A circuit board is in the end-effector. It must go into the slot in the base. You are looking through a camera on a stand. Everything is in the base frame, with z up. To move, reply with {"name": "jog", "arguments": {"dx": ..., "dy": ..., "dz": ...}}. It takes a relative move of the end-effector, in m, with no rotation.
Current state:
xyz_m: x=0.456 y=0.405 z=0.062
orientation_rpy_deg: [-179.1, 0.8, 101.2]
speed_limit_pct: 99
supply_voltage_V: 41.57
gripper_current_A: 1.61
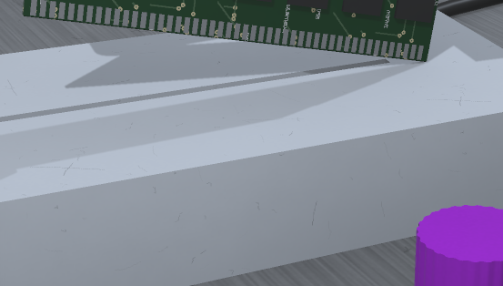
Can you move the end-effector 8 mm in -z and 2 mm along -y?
{"name": "jog", "arguments": {"dx": 0.000, "dy": -0.002, "dz": -0.008}}
